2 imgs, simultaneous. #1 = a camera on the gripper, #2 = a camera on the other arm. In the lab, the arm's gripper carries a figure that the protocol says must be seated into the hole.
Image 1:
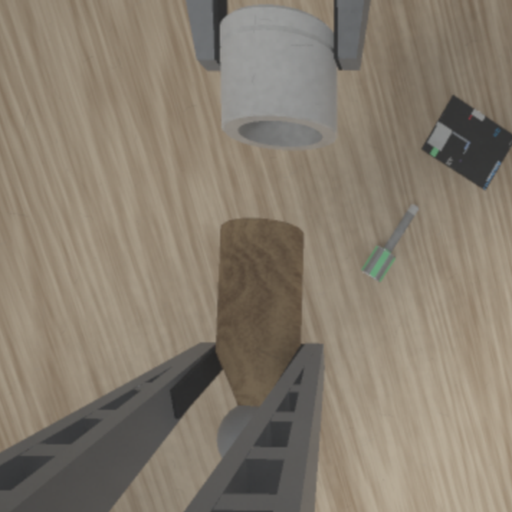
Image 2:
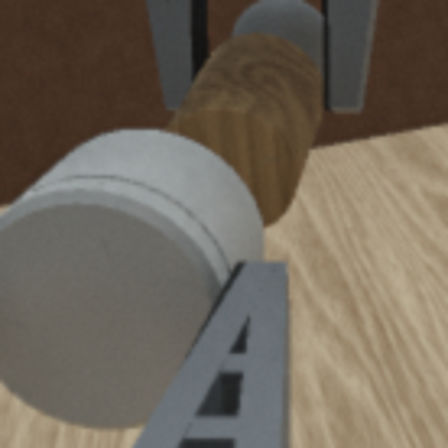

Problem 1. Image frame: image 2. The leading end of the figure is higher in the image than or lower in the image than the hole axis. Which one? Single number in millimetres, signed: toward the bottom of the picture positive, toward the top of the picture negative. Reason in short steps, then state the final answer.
Leading end at (226, 173), hole at (152, 238)
Gap along the axis ≈ 22.9 mm
Pushed straight in, it lands at (187, 230)
Its miss has a component of 7.9 px toward the top of the picture
Scale that way ≈ 7.9 px/mm
Offset = 7.9 / 7.9 = 1.0 mm
Answer: -1.0
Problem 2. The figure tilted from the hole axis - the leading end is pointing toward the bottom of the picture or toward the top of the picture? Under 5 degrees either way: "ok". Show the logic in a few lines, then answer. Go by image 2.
Leading end at (226, 173)
50 mm back along its center line: (282, 49)
If it were straight, that would be at (284, 88)
The difference has a component of 39.3 px toward the top of the picture
At about 5.76 px/mm, that's 39.3 / 5.76 = 6.8 mm
Its tail end leans asin(6.8 / 50) = 8° that way, so its leading end points toward the bottom of the picture
Answer: Down
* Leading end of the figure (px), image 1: (263, 229)
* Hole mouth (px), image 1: (280, 134)
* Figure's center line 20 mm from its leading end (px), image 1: (260, 310)
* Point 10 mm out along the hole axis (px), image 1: (281, 176)
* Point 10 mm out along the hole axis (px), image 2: (172, 211)
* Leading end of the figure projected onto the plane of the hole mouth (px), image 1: (262, 133)
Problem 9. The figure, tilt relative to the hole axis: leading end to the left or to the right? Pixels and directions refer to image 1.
Right
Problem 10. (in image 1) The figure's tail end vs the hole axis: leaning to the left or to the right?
Left
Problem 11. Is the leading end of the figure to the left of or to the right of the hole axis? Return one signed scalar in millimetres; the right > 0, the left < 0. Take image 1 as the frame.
-4.4
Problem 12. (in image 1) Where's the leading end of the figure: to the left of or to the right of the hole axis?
Left
